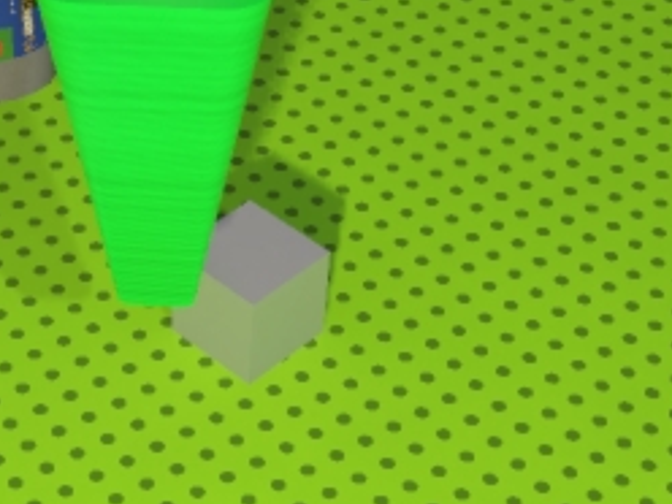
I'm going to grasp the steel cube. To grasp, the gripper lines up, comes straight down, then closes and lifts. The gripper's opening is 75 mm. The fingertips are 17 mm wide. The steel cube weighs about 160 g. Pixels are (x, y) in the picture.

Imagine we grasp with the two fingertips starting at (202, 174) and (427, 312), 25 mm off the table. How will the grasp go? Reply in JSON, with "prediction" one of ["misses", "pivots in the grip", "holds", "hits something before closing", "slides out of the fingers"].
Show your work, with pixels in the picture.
Way in: clear.
The fingers overlap it by 3 mm from their tips.
Width at the pads: 27 mm
Once gripped, the pads press on it head-on.
Weight: about 160 g
Center of mass: (249, 291), 12 mm horizontally from the middle of where it's gripped
The pads can hold that.
Answer: {"prediction": "holds"}
